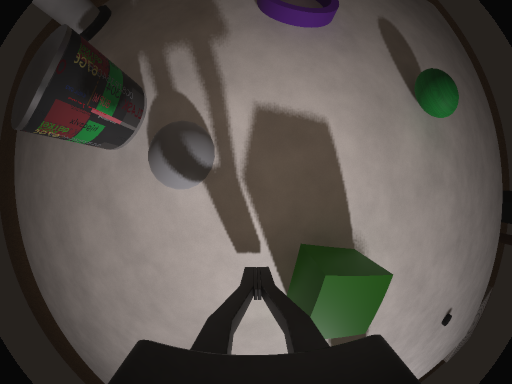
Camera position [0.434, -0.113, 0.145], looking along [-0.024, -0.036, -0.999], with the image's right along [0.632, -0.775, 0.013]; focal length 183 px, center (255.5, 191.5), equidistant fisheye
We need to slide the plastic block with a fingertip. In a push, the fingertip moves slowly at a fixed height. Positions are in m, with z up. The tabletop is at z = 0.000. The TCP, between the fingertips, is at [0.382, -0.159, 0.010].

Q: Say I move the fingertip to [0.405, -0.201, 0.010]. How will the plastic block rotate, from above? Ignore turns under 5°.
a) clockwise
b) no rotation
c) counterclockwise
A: b
